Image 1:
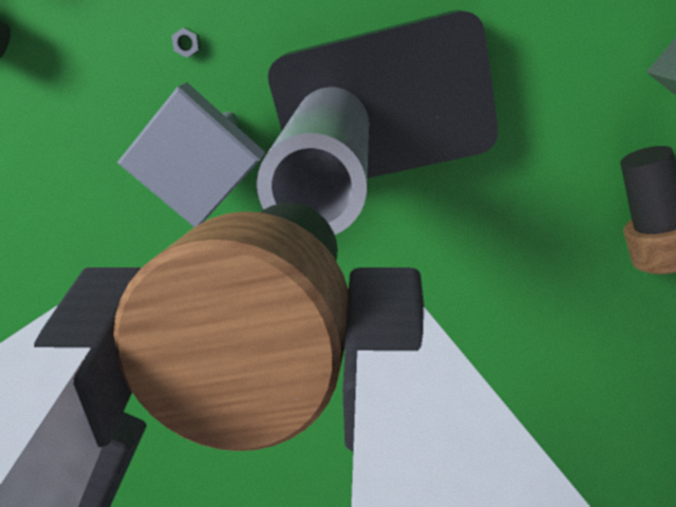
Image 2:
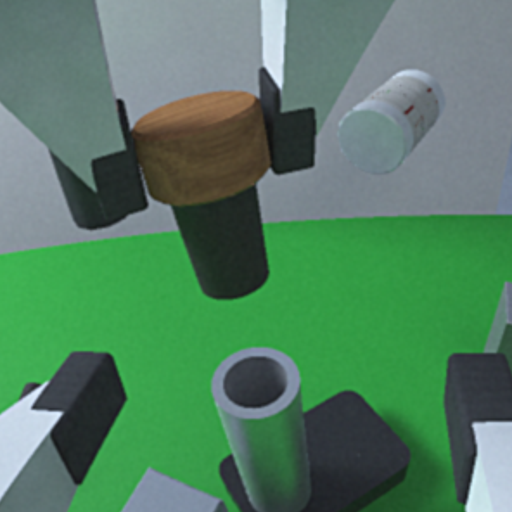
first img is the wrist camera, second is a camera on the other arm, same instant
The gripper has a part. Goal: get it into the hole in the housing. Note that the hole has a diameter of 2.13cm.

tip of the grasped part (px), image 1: [290, 249]
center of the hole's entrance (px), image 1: [311, 187]
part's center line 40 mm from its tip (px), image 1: [236, 335]
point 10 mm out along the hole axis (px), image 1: [307, 199]
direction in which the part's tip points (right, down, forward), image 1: [0.11, -0.30, 0.95]
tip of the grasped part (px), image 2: [234, 277]
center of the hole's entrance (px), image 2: [255, 381]
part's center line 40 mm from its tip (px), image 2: [199, 134]
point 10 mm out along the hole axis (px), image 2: [251, 361]
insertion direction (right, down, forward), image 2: [-0.01, 0.66, 0.75]
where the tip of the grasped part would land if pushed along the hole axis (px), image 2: [254, 379]
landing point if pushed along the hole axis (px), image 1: [311, 184]
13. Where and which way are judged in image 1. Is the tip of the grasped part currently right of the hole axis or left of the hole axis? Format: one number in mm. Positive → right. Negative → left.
-0.3
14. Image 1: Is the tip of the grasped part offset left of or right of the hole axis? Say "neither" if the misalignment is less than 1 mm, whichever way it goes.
neither
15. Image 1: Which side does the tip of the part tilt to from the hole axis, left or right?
right
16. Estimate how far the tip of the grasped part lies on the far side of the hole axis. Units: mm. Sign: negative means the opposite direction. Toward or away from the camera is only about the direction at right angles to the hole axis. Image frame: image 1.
-0.8
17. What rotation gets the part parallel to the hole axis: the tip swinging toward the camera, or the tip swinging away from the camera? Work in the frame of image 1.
toward
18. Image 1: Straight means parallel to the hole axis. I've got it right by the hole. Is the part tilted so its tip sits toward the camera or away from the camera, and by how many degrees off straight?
Tip away from the camera, 5.1°
